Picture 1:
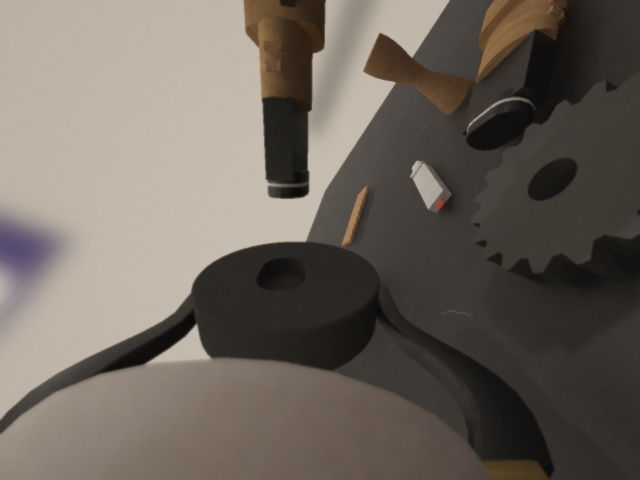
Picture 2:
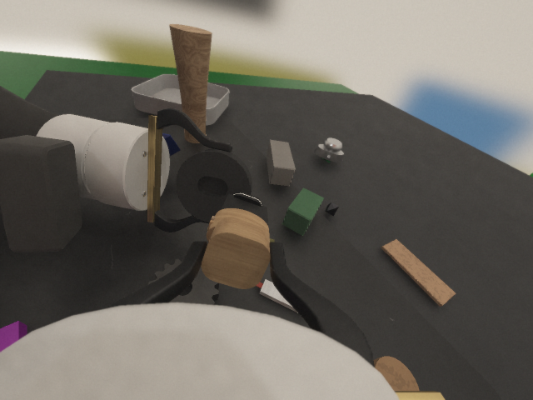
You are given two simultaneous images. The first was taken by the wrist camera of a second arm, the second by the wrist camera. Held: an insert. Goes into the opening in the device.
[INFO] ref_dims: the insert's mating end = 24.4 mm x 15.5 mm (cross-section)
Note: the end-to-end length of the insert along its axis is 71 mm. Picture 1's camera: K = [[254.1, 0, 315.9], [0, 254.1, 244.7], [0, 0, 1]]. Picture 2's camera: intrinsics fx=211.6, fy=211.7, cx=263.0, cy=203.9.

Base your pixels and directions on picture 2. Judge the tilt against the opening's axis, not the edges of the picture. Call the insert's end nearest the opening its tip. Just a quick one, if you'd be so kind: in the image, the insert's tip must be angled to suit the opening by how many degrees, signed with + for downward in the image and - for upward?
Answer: +2°

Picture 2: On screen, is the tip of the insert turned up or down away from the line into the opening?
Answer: up

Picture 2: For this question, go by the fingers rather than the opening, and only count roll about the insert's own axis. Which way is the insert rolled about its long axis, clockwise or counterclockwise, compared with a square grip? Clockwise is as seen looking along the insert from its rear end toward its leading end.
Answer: clockwise

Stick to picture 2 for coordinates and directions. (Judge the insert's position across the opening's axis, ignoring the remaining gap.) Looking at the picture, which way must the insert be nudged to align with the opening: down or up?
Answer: Up

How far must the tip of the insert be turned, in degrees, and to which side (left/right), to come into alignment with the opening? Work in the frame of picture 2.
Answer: 2 degrees, right

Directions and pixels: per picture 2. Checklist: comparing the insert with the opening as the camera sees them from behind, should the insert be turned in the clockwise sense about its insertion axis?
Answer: No

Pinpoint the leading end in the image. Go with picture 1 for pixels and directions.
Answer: [289, 195]

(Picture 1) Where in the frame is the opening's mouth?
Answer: [282, 272]

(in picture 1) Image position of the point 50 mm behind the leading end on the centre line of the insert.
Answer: [287, 58]

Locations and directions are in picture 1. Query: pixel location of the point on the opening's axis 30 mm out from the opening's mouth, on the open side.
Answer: [278, 185]

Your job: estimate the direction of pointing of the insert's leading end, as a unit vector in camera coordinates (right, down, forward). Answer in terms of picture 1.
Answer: [-0.02, 0.95, 0.32]

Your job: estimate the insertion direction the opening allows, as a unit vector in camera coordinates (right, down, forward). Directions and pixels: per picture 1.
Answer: [0.00, 0.93, 0.36]

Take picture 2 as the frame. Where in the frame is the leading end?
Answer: [246, 203]

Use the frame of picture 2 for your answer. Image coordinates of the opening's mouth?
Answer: [212, 186]

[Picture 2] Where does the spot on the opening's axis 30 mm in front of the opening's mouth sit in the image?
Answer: [201, 198]

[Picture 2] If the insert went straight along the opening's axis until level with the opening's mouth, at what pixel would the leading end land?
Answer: [248, 194]

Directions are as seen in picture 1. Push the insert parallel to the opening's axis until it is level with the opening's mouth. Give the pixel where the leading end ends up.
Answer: [291, 241]

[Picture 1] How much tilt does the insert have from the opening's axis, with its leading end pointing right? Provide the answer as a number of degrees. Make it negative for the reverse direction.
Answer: -1
